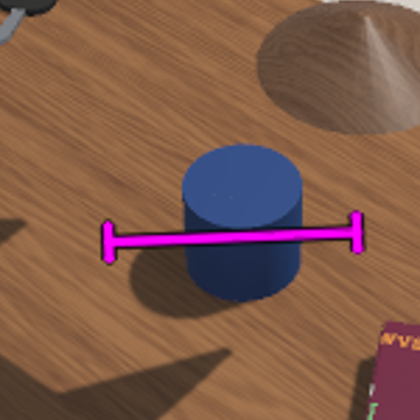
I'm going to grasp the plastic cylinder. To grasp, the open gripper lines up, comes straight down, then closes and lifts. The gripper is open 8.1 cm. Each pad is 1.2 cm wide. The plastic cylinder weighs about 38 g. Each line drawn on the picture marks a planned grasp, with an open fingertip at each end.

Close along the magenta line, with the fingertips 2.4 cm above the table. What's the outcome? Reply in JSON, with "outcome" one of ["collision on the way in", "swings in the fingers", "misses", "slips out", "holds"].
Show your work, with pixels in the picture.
Open fingertips: (108, 242) and (356, 232)
Way in: clear.
The fingers overlap it by 1.1 cm from their tips.
Width at the pads: 3.7 cm
Once gripped, the pads press on it about 20° from head-on.
Weight: about 38 g
Center of mass: (242, 222), 1.3 cm horizontally from the middle of where it's gripped
The pads can hold that.
Answer: {"outcome": "holds"}
